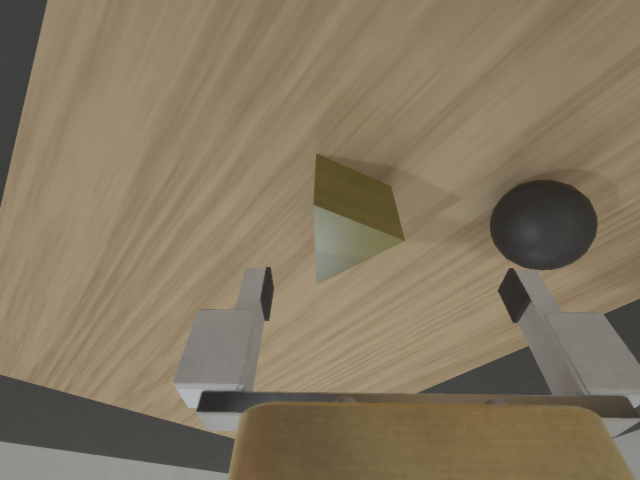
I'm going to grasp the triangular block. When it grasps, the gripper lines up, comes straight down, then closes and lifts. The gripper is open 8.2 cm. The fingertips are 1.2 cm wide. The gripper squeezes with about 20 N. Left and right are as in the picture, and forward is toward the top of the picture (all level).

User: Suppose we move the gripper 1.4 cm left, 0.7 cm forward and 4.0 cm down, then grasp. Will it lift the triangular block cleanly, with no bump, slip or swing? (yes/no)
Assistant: yes

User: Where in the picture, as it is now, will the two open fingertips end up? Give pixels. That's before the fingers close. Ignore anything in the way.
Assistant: (249, 197) and (439, 197)

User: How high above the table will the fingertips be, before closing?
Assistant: 0.7 cm

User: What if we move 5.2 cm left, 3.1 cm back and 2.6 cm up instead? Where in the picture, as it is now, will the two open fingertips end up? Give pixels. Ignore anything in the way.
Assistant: (130, 386) and (355, 389)

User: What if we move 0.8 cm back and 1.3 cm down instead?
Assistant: (278, 268) and (483, 269)
